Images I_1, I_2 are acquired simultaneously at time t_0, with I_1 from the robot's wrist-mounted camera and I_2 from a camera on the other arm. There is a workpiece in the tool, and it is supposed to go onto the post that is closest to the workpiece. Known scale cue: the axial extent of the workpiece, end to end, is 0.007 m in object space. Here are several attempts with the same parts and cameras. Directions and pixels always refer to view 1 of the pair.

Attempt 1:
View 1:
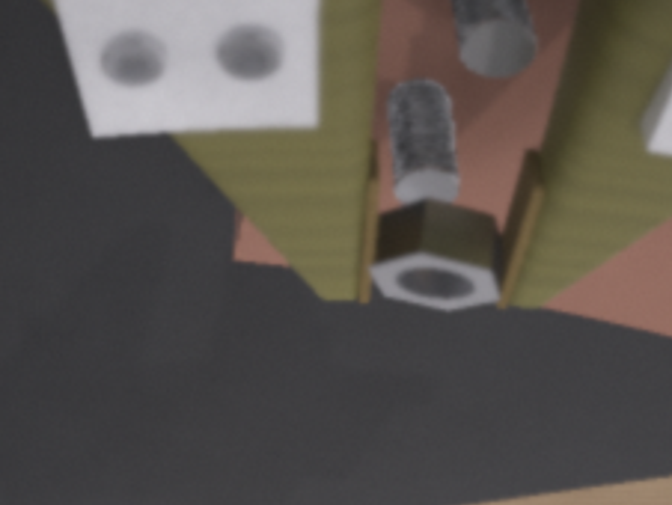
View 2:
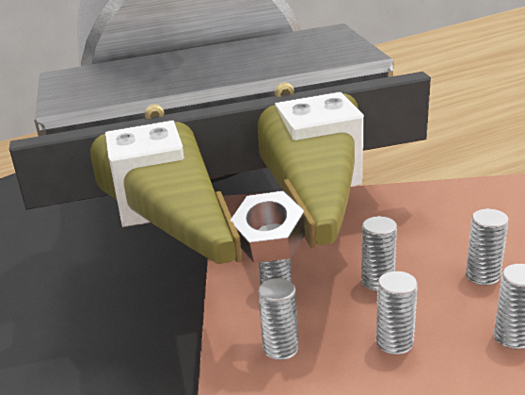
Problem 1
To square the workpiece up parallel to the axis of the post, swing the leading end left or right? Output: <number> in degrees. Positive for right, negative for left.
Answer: -10
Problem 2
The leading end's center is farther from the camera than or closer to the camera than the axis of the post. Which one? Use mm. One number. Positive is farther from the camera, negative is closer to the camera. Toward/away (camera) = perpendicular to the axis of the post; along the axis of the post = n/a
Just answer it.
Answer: -4.3
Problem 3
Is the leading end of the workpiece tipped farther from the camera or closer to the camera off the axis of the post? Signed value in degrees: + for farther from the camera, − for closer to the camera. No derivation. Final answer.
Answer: -13
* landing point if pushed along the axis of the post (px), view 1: (434, 165)
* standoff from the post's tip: 9.7 mm

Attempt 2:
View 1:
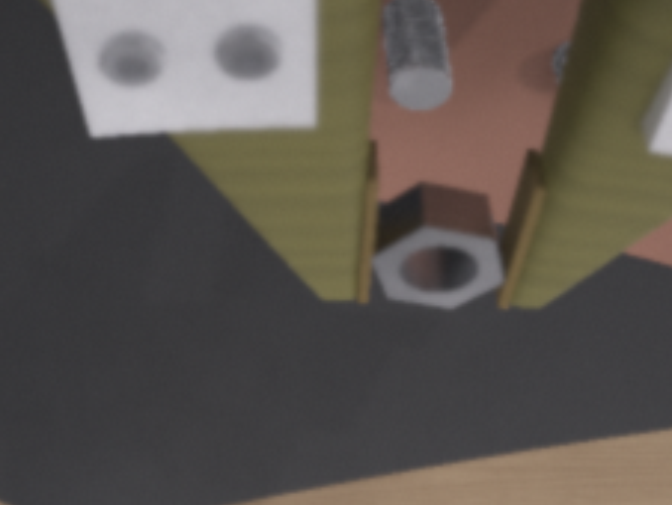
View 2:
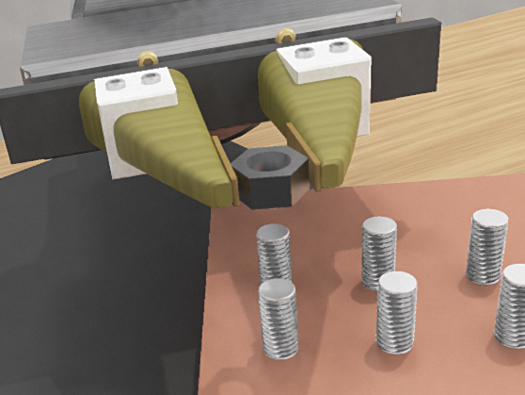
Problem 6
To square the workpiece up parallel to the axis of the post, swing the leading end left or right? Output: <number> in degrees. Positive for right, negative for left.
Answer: 0
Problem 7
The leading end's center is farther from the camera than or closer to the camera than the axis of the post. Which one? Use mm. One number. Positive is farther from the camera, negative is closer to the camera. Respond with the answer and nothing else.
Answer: 0.0
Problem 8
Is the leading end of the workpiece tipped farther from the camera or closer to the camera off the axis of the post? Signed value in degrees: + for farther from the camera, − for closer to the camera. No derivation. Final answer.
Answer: 0
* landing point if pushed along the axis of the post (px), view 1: (421, 89)
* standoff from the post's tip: 22.7 mm

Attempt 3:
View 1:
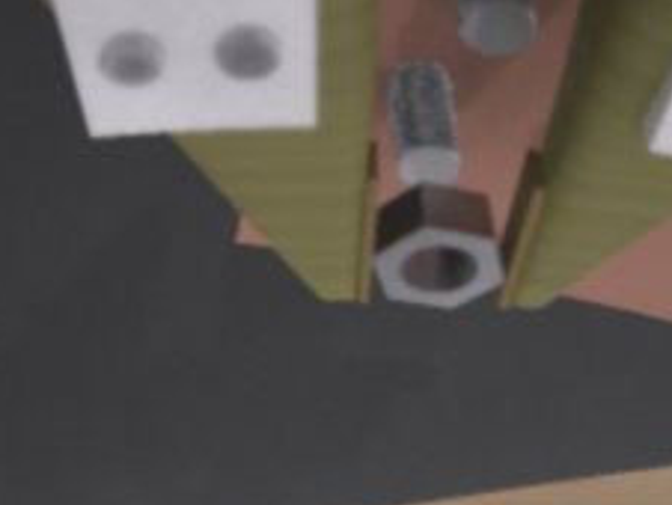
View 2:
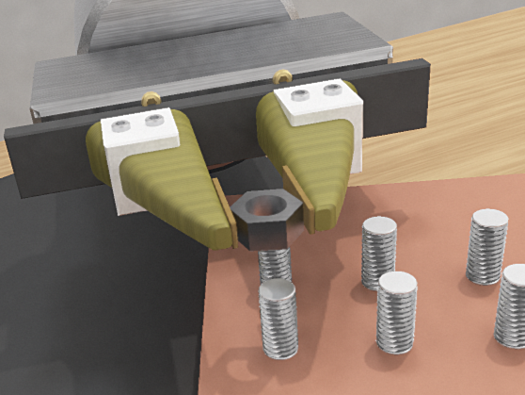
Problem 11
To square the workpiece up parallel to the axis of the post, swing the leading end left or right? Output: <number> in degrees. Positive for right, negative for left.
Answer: 0
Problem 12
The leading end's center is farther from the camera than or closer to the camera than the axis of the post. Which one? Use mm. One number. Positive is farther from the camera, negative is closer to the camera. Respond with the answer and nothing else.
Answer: -3.3
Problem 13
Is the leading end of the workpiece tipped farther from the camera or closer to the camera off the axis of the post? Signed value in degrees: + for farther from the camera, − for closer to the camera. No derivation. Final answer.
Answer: 0
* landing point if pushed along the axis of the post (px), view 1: (427, 149)
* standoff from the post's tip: 11.6 mm
